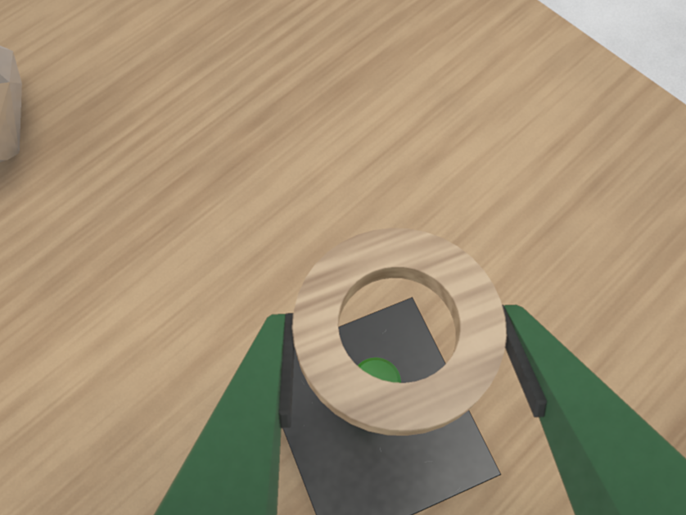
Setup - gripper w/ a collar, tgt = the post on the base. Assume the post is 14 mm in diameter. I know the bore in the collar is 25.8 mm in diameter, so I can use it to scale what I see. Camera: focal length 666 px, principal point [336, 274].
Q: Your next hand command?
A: It's lined up and straight, so guide it straight on.

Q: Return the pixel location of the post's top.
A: [376, 380]

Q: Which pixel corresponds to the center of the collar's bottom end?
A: [396, 332]

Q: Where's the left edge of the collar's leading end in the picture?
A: [294, 332]

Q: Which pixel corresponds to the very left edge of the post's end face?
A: [355, 380]

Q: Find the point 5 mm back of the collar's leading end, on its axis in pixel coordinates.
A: [398, 325]

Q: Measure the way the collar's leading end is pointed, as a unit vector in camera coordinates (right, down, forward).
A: [0.00, 0.39, 0.92]

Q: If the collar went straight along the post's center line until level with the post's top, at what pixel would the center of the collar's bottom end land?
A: [384, 381]

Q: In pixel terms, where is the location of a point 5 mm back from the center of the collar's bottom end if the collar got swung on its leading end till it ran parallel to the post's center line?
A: [398, 325]
